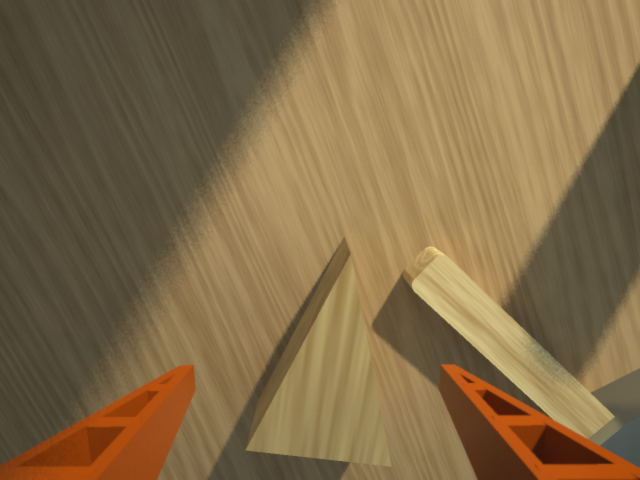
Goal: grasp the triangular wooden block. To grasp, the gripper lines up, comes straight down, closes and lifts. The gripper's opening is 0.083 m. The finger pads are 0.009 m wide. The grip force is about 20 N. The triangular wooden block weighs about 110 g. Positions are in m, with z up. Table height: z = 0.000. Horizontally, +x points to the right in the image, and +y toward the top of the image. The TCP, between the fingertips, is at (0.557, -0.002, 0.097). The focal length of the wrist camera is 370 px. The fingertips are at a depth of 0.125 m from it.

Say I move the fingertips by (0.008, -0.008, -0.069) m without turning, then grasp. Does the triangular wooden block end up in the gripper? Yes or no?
Yes
